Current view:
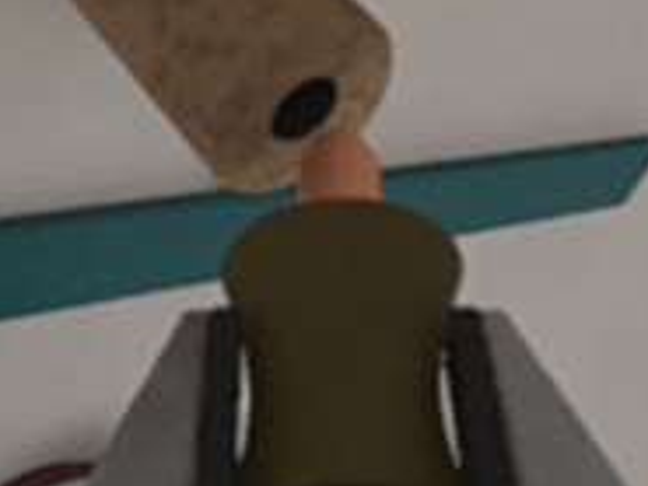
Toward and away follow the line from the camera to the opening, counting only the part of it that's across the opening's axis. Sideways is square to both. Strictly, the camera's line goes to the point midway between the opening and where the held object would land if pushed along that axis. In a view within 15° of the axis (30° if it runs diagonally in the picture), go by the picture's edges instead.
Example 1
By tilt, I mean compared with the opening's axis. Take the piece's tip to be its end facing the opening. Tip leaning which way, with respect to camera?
Away from the camera.
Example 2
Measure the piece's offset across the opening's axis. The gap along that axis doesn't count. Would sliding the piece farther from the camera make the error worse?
No
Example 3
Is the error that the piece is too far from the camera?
No
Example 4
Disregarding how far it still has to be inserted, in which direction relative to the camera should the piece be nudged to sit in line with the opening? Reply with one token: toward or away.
away
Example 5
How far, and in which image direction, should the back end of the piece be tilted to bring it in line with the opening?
28° to the right
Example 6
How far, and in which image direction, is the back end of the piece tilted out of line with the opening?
28° to the left
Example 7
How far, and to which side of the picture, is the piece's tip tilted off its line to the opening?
28° to the right
